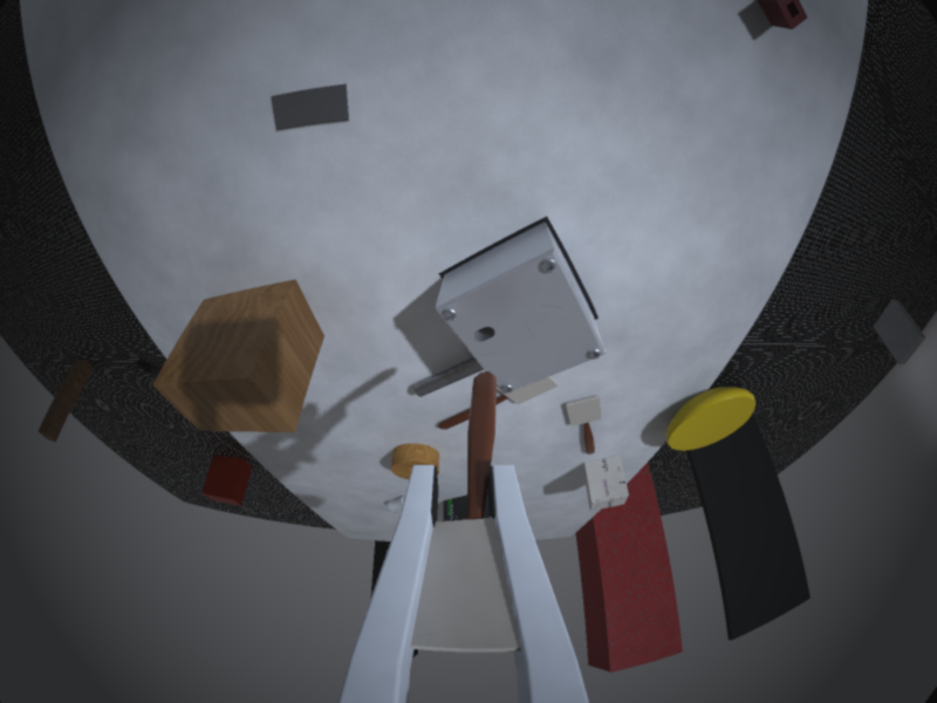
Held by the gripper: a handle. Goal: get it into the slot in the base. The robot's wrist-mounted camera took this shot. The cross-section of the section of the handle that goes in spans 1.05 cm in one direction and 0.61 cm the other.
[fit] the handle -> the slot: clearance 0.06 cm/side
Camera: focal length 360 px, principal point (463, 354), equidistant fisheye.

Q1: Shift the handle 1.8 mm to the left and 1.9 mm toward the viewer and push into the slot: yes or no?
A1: No. Swing the handle's back end 8° away from the viewer, pivoting on its leading end. Roll it 17° anticlockwise, as seen from its back end. Then make that move, and slide it straight in.

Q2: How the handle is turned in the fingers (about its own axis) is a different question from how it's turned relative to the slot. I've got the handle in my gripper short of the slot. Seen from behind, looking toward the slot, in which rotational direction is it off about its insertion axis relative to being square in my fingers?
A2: Counter-clockwise

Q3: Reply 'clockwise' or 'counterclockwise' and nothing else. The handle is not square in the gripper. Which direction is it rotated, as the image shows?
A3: counterclockwise
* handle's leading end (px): (485, 375)
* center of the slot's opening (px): (484, 334)
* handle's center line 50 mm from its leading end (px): (479, 459)
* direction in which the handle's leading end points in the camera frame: [0.08, -0.53, 0.85]
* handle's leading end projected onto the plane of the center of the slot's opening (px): (487, 337)
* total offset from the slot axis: 2.6 mm
